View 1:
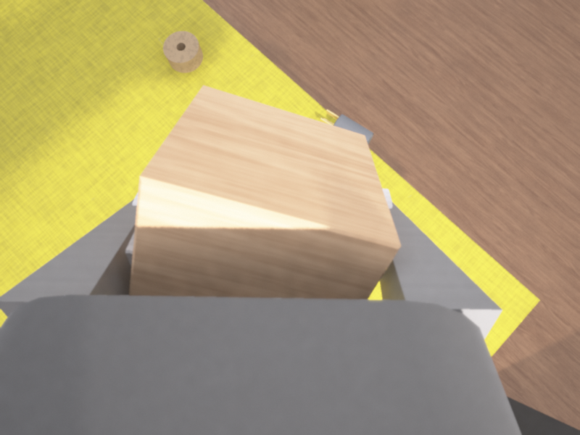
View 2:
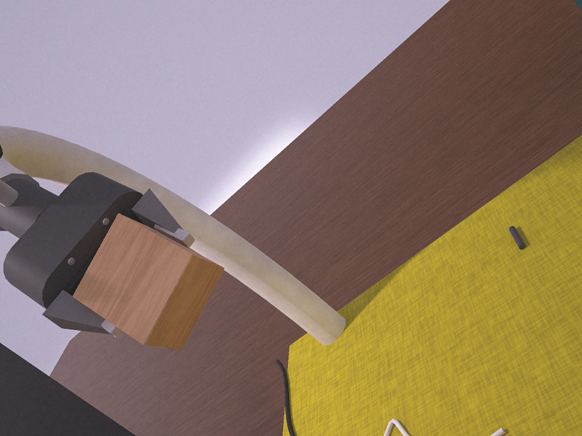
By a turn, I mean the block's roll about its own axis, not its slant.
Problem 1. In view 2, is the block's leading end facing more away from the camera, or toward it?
Toward
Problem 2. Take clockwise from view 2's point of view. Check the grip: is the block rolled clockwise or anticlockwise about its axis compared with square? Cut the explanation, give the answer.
Anticlockwise
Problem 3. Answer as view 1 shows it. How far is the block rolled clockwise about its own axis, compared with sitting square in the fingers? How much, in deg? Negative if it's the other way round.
+17
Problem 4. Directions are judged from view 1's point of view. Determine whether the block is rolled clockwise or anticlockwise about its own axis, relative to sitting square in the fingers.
Clockwise
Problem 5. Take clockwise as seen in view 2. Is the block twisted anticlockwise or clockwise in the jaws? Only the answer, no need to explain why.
Anticlockwise
